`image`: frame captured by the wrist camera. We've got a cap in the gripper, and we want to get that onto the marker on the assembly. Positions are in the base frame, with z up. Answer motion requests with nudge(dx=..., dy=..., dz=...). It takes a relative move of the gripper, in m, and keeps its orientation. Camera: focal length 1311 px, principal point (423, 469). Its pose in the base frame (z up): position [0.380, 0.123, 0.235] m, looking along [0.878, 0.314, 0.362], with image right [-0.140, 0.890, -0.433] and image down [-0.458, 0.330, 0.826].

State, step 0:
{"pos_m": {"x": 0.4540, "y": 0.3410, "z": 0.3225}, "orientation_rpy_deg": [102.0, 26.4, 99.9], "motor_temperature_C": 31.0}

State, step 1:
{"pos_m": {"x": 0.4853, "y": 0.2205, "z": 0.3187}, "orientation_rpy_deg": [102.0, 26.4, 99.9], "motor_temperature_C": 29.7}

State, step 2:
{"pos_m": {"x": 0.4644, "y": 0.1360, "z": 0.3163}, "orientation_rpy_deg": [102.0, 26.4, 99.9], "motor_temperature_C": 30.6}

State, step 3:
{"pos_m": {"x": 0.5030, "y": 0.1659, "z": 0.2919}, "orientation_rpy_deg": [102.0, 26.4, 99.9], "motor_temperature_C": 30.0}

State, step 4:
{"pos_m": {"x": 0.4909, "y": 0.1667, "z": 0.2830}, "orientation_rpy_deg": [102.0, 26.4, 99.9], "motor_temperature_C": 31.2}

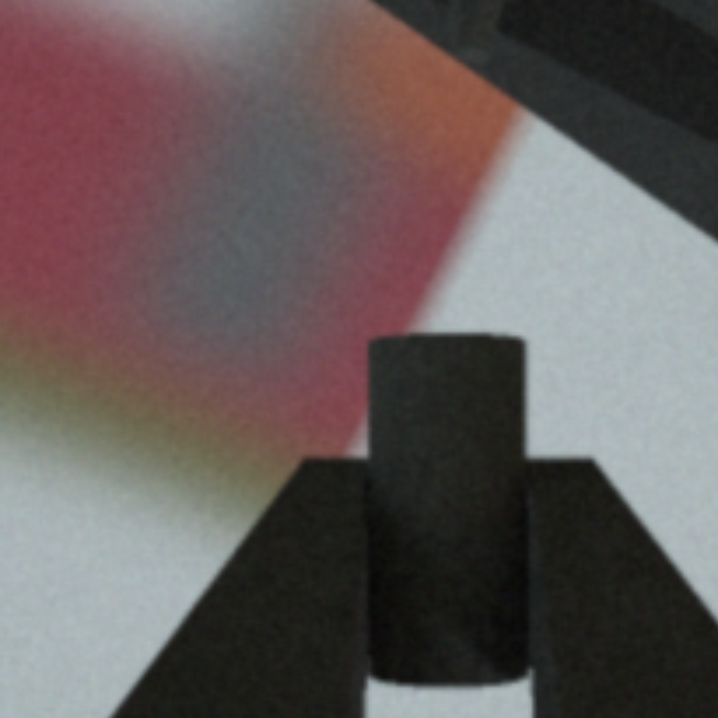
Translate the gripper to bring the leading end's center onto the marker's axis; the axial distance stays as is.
nudge(dx=-0.0026, dy=-0.0012, dz=-0.0013)
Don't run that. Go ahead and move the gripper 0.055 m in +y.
nudge(dx=0.0000, dy=0.0550, dz=0.0000)
